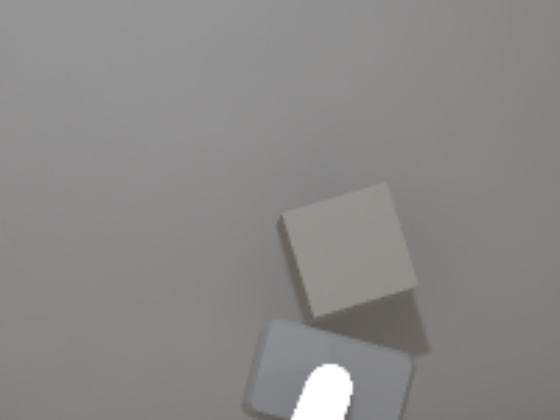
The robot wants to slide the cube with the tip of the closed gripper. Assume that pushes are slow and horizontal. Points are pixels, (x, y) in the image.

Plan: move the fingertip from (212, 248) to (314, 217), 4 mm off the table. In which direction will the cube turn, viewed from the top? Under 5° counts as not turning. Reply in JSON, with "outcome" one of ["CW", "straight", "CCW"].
{"outcome": "CW"}

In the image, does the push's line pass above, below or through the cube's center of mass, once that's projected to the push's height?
Above it
